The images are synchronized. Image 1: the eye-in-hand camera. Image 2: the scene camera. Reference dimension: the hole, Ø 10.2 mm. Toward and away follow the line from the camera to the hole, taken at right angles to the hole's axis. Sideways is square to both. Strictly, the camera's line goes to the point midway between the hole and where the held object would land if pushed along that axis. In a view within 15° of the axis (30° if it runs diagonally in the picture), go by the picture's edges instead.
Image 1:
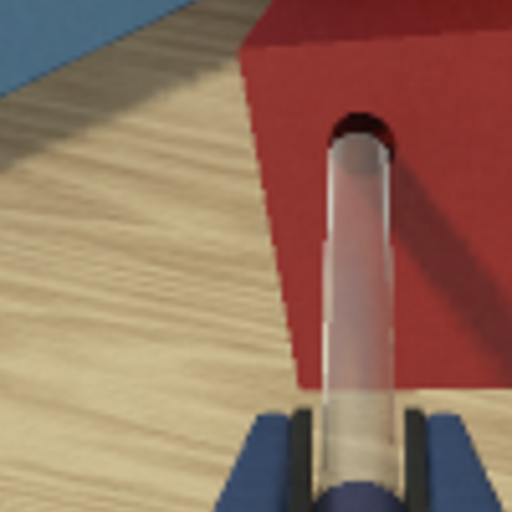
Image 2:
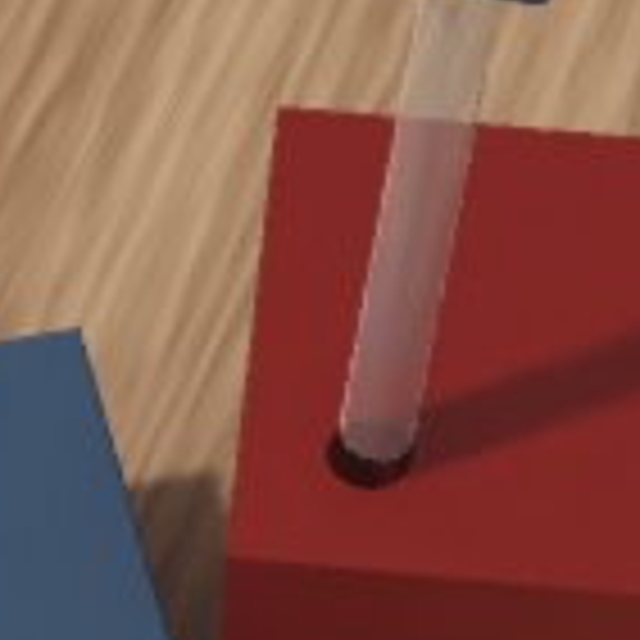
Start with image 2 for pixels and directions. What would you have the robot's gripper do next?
Tilt the grasped sample tube's tail end 5° left and 10° towards the camera, pivoting on its tip. Then push it straight in.
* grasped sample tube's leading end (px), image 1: [358, 156]
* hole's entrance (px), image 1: [362, 144]
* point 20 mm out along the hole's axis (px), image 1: [335, 201]
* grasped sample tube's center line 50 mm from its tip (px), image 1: [358, 342]
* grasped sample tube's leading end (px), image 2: [375, 438]
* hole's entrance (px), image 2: [369, 454]
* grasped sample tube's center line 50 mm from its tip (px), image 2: [439, 109]
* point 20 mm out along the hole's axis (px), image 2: [377, 350]
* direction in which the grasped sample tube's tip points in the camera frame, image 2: [-0.10, 0.75, 0.65]
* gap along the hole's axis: 3 mm
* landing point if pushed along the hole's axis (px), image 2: [373, 455]
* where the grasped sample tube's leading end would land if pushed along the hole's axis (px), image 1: [362, 147]
